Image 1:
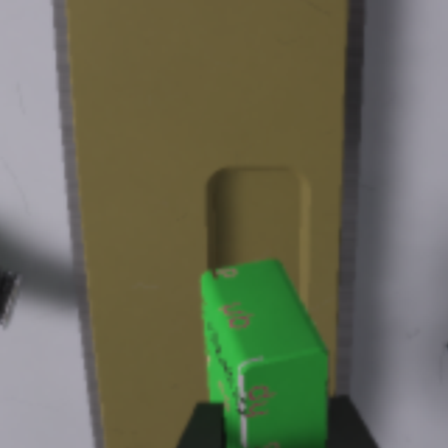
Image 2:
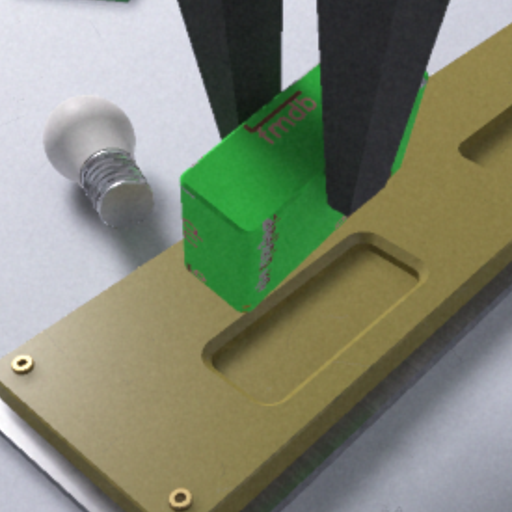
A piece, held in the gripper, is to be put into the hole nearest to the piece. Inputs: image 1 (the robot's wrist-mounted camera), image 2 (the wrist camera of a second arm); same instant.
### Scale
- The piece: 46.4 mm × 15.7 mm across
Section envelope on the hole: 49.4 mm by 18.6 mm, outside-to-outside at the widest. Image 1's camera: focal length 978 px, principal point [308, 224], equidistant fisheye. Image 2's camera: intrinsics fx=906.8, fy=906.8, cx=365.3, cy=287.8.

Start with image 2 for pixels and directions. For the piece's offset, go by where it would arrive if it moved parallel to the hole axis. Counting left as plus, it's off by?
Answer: 4.2 mm

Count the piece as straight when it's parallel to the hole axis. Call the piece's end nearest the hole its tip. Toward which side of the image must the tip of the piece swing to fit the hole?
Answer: Right

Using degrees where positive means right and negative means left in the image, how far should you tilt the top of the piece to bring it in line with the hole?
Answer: -6°

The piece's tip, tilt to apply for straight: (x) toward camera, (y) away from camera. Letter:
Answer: x

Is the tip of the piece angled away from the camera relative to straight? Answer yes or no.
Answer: yes

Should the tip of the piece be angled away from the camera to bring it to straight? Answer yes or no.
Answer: no

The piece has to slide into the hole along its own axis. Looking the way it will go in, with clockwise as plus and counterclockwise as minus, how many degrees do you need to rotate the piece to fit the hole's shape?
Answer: +2°

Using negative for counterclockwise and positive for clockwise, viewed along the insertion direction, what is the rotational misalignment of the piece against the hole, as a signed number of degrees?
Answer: -2°

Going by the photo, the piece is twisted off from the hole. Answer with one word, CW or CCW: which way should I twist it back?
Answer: CW
